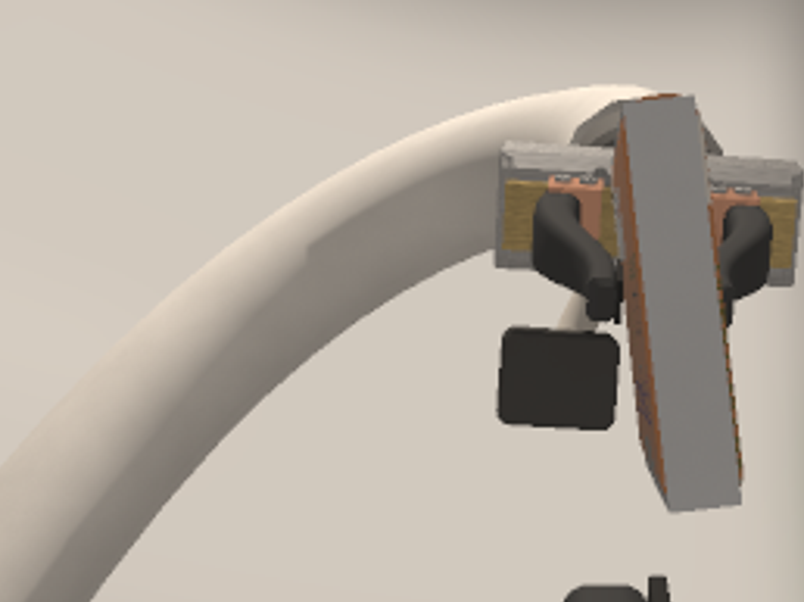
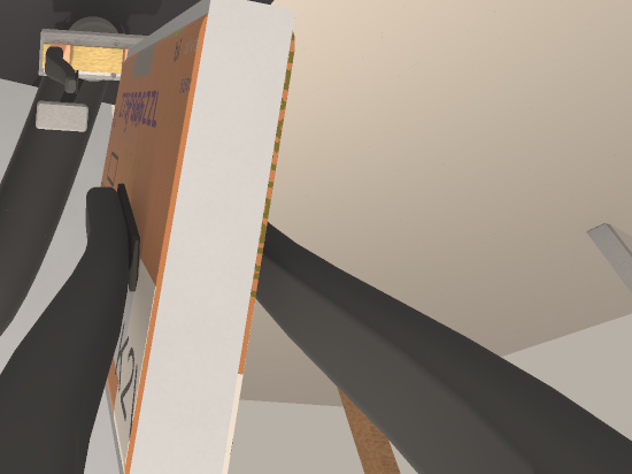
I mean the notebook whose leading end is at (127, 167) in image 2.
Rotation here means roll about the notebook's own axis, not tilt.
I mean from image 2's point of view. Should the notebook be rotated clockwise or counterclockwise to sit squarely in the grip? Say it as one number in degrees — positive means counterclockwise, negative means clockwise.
10
